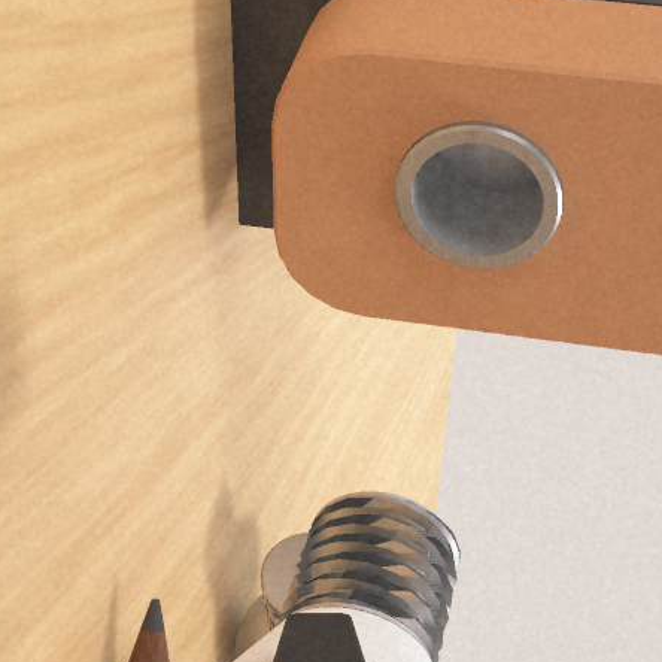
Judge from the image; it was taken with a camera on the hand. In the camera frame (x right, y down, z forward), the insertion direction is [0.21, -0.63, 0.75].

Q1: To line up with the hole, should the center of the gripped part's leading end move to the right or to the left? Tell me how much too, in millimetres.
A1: Right, 0.3 mm

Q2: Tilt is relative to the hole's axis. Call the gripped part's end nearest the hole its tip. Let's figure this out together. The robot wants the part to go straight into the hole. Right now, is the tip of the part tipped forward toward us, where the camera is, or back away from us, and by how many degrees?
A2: Forward toward us, 2 degrees.

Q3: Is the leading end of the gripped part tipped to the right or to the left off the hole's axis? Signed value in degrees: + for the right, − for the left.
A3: 1

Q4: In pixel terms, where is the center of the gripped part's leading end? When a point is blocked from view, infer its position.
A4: [385, 542]

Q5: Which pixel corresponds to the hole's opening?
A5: [476, 201]

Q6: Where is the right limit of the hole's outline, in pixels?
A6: [541, 217]

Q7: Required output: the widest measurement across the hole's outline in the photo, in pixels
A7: 133 px

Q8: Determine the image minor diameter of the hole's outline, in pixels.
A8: 111 px

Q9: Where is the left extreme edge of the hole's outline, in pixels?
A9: [412, 185]

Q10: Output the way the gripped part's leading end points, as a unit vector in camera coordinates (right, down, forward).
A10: [0.23, -0.66, 0.72]

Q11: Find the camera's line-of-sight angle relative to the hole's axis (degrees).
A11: 34 degrees

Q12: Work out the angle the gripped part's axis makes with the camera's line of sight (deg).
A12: 48 degrees
